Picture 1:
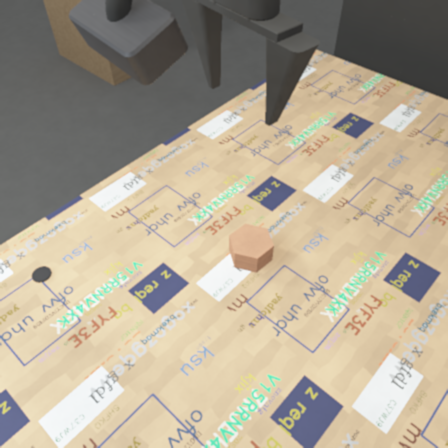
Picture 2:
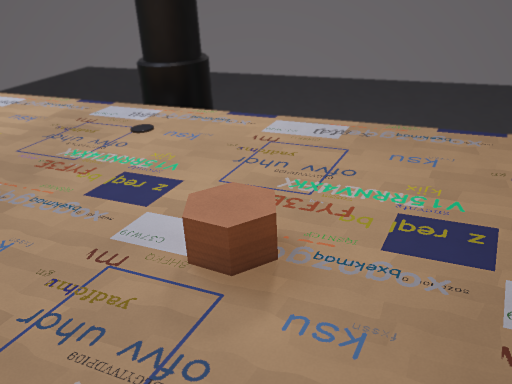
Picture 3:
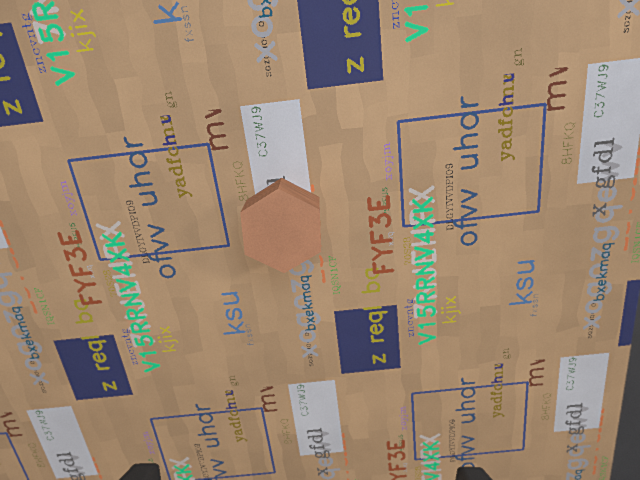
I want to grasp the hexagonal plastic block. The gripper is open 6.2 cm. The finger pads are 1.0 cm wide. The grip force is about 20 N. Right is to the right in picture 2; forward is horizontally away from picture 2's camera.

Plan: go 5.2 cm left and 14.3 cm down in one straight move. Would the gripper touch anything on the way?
No
